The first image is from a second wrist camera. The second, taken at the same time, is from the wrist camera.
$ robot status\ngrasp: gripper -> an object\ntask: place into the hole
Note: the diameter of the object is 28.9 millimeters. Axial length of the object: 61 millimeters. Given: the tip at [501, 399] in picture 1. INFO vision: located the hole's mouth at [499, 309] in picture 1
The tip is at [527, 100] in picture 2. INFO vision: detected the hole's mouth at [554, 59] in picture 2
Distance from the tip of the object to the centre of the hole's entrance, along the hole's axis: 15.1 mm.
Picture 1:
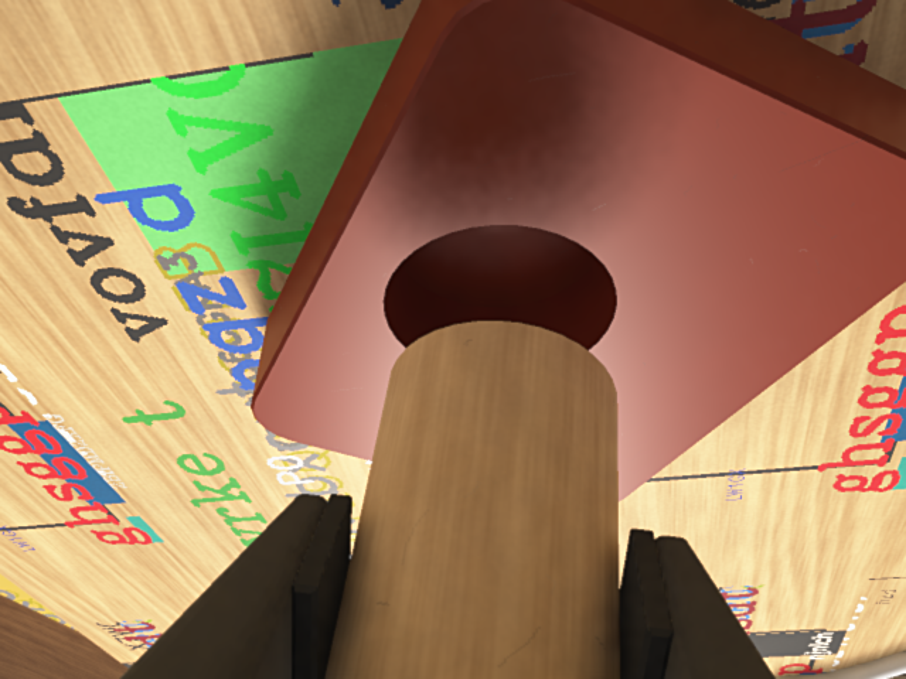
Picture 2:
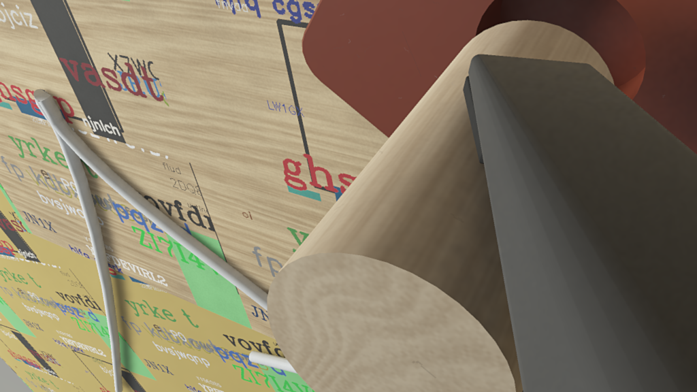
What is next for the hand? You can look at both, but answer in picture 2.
Swing the object's back end 6° away from the camera, pivoting on its tip. Then guide it straight in.
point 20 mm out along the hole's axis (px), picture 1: [502, 432]
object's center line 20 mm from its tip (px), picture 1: [487, 540]
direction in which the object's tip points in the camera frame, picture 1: [0.12, -0.74, 0.67]
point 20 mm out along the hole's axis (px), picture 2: [518, 116]
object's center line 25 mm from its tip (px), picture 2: [483, 177]
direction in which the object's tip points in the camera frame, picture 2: [0.45, -0.56, 0.70]
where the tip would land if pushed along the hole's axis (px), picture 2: [553, 59]
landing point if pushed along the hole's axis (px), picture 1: [499, 309]
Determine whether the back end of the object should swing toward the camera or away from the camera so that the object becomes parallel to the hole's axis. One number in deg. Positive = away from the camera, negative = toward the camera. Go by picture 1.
3
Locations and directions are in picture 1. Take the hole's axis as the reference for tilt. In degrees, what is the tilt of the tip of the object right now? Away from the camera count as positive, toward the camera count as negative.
+3°
